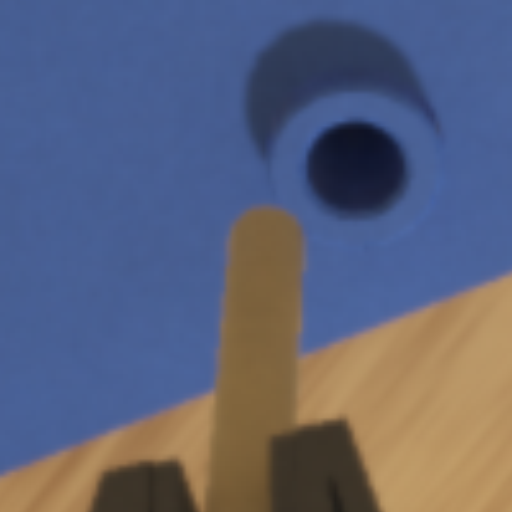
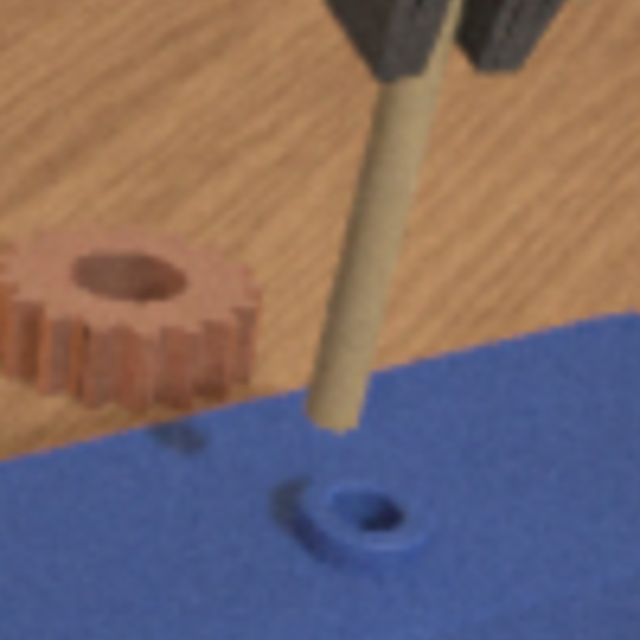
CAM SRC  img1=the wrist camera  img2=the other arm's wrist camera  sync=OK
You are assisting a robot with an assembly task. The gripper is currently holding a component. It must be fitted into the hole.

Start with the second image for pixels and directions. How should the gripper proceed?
Move the component 5 mm right and 3 mm away from the camera. Then slide it straight in.
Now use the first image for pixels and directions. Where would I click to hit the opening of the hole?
(354,169)
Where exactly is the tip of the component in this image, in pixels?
(266,240)
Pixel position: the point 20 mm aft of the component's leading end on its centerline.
(257,381)
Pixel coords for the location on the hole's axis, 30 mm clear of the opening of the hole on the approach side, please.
(355,376)
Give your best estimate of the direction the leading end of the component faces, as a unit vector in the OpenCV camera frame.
[0.04, -0.48, 0.87]
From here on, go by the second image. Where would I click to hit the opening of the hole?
(366,506)
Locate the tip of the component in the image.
(330,415)
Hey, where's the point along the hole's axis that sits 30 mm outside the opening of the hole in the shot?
(443,209)
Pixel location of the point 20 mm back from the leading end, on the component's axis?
(379,211)
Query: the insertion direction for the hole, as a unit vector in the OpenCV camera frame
[-0.21, 0.83, 0.51]
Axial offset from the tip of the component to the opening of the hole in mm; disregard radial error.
10 mm
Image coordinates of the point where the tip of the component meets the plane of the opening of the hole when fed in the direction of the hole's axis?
(307,508)
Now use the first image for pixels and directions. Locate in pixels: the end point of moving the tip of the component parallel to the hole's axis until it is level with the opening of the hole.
(270,179)
